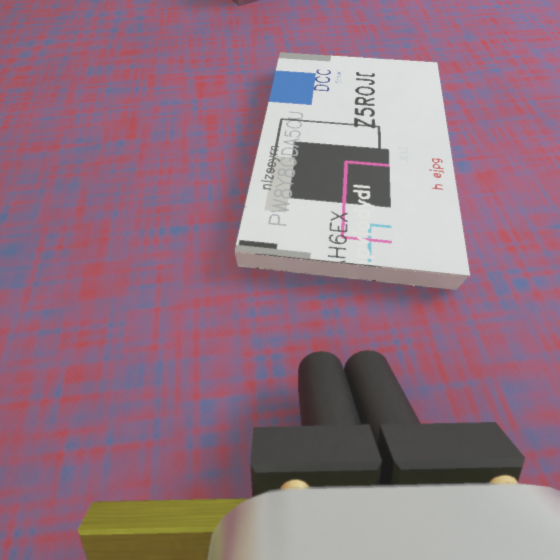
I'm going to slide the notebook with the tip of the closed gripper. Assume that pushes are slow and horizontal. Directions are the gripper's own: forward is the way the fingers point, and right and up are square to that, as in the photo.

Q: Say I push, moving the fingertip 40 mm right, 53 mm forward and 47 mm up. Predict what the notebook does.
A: It slides, and turns counterclockwise by about 20° (seen from above).
